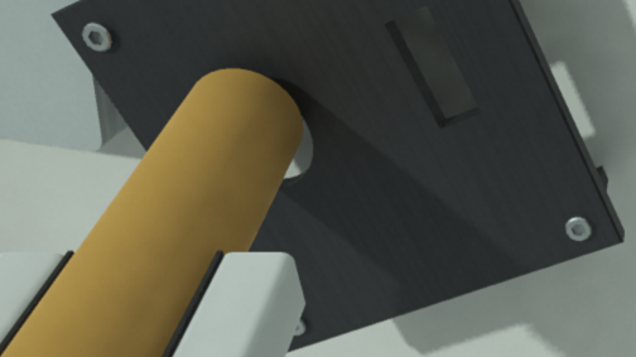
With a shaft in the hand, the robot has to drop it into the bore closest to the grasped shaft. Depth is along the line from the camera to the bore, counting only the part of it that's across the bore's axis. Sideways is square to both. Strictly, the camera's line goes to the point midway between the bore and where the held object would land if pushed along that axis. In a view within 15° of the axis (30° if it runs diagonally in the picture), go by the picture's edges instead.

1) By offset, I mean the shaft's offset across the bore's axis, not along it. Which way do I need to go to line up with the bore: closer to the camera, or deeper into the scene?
Deeper into the scene.

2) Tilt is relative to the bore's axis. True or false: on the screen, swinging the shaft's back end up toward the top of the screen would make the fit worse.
False

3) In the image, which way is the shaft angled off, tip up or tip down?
Tip up

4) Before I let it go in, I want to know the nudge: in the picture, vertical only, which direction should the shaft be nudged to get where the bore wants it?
Down

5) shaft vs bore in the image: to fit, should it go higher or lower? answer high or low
low

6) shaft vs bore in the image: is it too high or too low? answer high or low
high
